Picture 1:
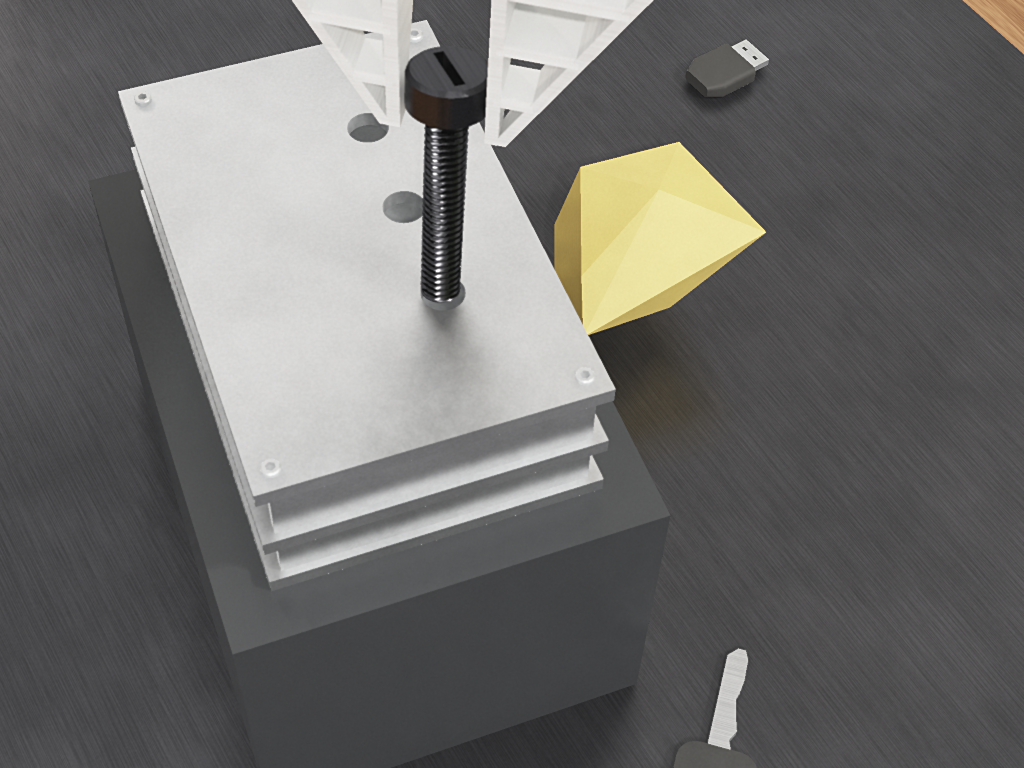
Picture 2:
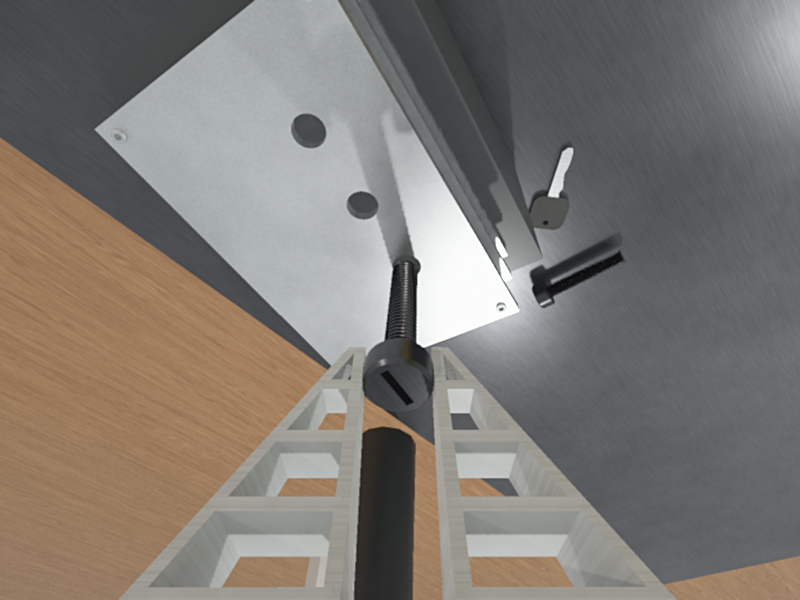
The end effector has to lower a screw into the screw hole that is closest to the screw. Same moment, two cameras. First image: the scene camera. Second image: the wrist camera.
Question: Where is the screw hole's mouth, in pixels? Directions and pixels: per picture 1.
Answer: (443, 292)
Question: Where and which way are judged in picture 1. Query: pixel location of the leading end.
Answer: (440, 290)
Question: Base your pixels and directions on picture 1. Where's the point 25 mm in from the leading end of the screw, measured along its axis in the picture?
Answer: (443, 210)
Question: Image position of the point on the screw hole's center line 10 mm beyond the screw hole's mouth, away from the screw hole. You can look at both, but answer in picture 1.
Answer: (442, 266)
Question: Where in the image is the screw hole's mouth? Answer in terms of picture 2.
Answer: (406, 266)
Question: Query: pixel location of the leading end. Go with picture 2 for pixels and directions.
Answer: (405, 271)
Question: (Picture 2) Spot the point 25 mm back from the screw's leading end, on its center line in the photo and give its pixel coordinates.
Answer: (402, 307)
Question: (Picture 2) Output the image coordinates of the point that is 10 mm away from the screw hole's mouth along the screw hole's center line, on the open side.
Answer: (405, 283)
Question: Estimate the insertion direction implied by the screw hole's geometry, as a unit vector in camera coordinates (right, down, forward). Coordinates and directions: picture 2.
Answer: [0.05, -0.65, 0.76]
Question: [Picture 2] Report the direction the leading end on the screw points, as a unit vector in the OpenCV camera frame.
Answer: [0.04, -0.53, 0.85]
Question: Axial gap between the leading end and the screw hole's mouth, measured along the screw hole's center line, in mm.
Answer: 1.7 mm
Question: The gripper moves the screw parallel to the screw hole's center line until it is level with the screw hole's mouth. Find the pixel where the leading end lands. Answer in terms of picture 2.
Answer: (405, 268)
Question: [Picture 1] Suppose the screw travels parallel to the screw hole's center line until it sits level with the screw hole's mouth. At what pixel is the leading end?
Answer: (440, 294)
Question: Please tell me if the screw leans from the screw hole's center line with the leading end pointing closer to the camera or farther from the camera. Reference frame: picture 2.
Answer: farther
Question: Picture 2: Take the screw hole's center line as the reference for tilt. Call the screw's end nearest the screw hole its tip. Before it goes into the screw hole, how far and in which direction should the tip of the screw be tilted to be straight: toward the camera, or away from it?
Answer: 9° toward the camera
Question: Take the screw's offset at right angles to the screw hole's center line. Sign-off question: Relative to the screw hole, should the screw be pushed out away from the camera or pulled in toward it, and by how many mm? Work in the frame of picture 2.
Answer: In toward the camera, 0.8 mm
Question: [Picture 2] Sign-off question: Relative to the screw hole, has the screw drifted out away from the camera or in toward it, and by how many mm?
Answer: Out away from the camera, 0.8 mm
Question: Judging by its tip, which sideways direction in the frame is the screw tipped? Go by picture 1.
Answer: Left
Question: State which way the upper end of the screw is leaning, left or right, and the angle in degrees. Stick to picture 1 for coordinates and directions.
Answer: Right, 2 degrees
